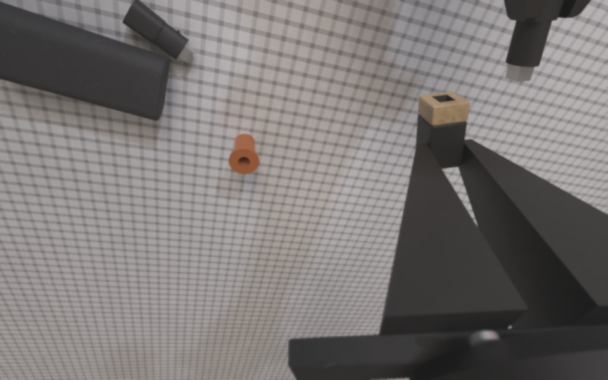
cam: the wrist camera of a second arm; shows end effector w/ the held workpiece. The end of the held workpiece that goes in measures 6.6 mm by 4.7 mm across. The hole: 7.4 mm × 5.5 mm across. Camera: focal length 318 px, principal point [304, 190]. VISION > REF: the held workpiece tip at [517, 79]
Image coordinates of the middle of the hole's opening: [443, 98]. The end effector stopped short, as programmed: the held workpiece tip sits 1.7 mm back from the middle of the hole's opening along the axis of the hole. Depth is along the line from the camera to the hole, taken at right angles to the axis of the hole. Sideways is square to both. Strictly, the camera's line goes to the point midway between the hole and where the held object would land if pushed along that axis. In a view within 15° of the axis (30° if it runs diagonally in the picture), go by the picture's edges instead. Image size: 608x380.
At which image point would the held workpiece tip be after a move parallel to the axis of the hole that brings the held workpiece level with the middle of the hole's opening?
[516, 84]
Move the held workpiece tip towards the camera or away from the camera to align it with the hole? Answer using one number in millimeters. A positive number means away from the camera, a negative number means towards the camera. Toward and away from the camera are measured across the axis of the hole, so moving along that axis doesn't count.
-17
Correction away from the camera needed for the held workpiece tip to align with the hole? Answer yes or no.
No
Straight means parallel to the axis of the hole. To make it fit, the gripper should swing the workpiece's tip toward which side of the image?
Right
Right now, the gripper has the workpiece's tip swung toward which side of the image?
Left
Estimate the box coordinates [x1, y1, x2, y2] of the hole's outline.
[431, 94, 456, 102]
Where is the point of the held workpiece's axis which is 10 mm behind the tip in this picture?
[525, 48]
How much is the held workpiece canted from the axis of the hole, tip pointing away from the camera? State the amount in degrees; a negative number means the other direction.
-1.5
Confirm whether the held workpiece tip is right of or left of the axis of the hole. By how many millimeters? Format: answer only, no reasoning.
21 mm right
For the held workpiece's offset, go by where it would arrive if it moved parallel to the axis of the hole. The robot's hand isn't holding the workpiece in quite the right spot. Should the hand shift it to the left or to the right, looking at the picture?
It should shift it to the left.
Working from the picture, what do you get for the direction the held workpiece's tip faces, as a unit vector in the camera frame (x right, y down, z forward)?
[0.07, 0.85, 0.52]
